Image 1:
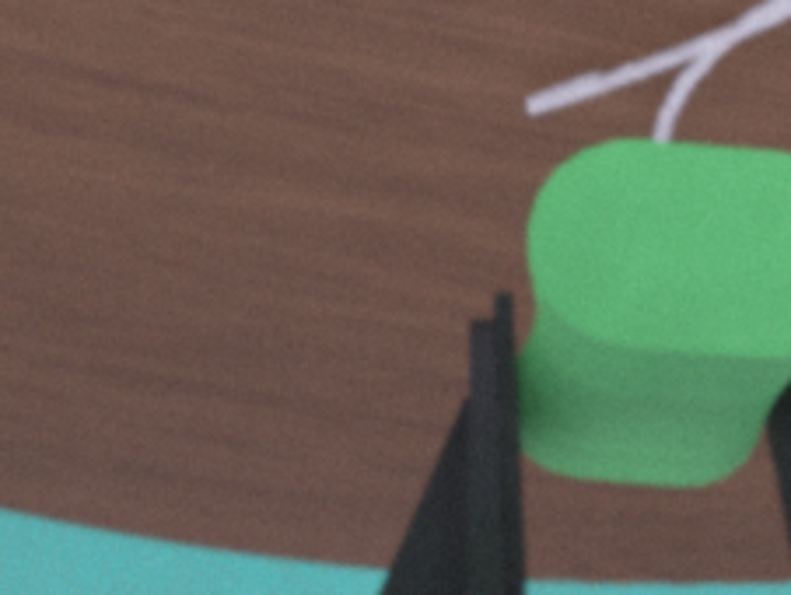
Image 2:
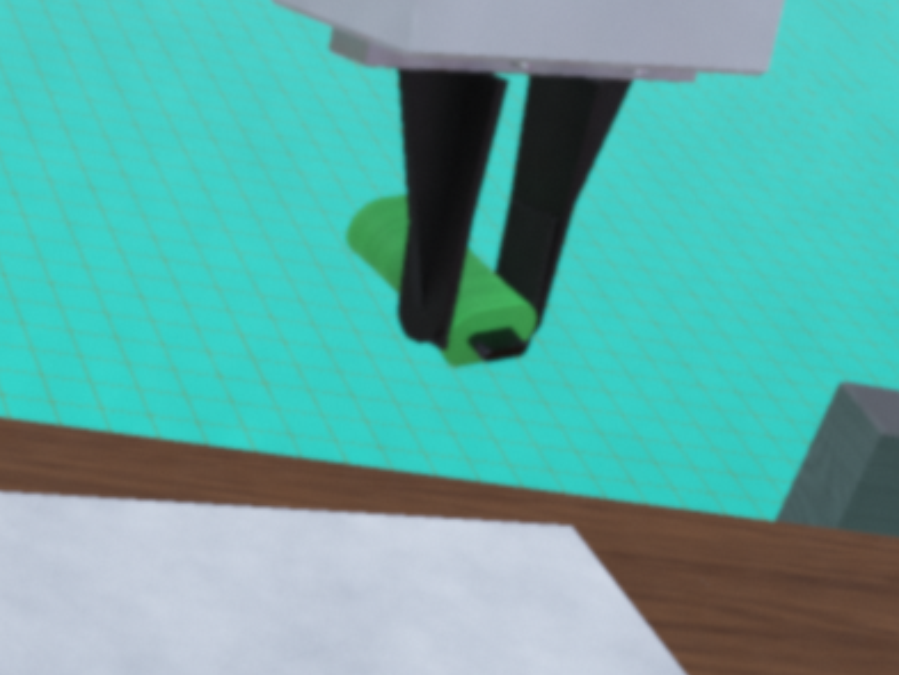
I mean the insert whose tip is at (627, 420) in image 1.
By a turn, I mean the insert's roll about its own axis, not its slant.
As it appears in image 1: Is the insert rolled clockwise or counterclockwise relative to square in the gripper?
clockwise

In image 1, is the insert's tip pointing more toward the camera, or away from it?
away

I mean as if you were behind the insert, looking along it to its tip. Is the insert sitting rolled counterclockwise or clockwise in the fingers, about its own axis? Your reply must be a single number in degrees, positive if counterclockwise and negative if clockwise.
-9
